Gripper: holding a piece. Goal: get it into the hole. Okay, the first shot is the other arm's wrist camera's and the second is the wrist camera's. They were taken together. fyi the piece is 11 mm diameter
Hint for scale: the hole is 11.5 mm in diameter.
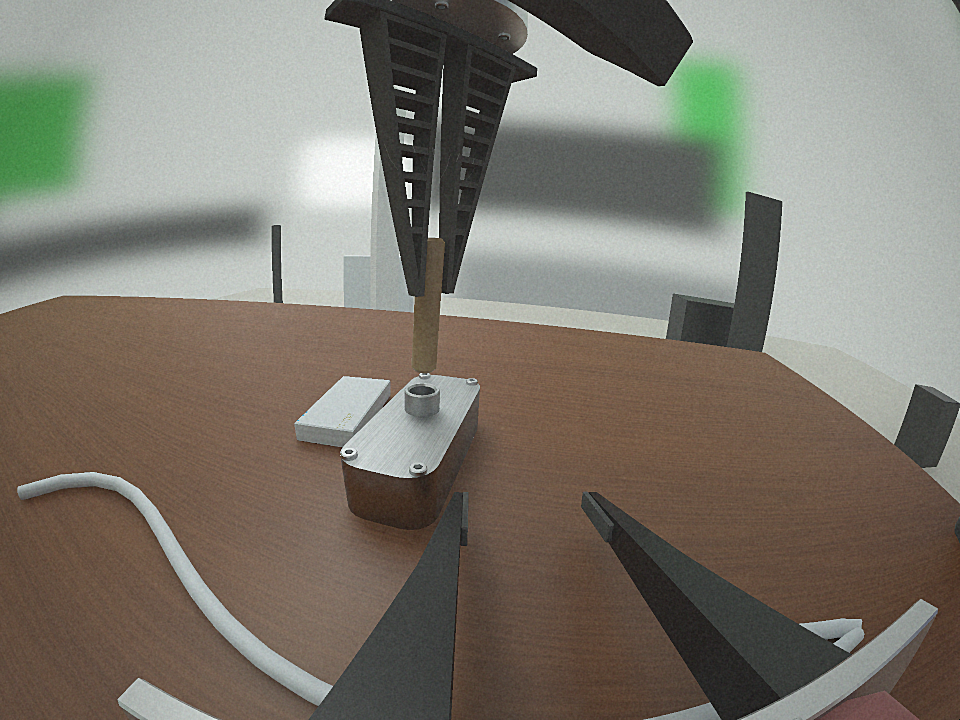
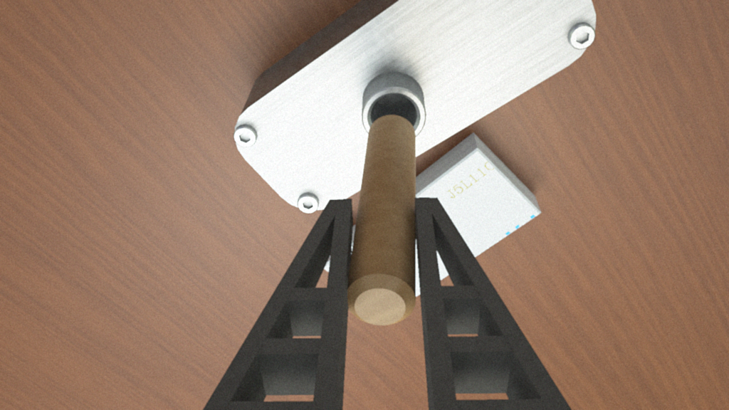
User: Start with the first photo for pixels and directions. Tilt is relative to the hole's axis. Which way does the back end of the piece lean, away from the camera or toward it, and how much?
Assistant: Away from the camera, 2 degrees.
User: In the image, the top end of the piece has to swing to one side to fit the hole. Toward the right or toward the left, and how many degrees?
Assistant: Toward the left, 2°
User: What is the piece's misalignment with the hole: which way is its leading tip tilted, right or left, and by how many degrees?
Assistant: Left, 2 degrees
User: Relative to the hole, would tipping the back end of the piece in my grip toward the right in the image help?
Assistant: No
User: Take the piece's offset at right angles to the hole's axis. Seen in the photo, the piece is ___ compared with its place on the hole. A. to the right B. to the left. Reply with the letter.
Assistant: A
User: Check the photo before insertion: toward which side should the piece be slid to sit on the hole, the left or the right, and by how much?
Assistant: The left, 1 mm
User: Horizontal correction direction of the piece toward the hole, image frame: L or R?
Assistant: L
